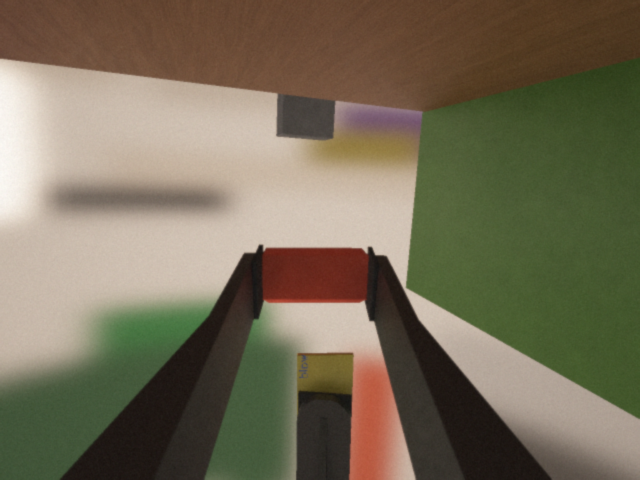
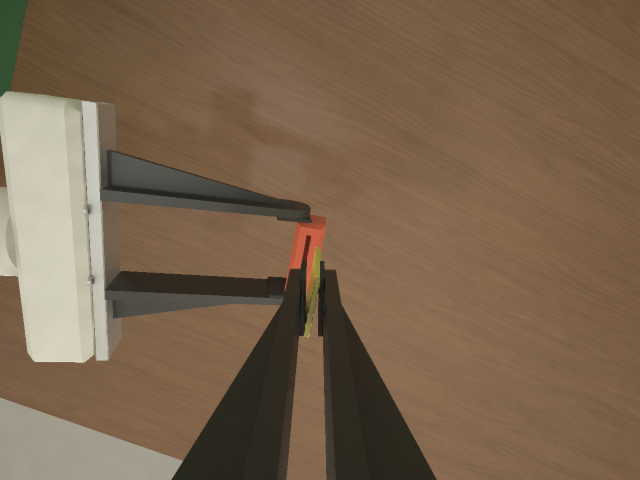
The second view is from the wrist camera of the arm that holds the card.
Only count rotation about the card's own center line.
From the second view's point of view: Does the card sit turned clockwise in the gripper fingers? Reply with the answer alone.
Yes
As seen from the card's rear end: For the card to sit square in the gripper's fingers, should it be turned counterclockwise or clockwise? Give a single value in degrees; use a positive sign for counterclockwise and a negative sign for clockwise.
8.7
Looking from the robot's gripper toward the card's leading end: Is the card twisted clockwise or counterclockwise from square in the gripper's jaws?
Clockwise
